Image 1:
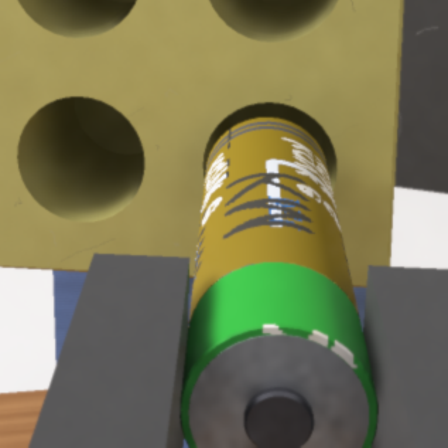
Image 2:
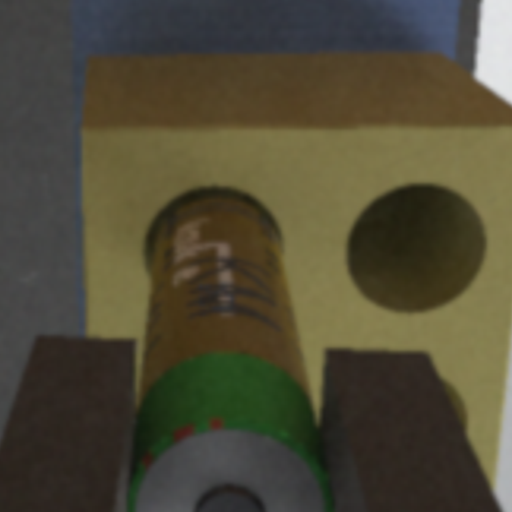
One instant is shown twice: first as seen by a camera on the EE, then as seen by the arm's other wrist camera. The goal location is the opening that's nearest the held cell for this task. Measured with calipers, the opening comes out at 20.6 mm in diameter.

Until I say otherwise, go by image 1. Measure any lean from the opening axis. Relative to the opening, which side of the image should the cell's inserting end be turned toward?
Right
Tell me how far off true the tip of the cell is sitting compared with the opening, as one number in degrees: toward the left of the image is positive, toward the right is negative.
5°
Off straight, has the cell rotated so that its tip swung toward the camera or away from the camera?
Toward the camera
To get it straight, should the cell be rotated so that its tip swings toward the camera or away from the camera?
Away from the camera
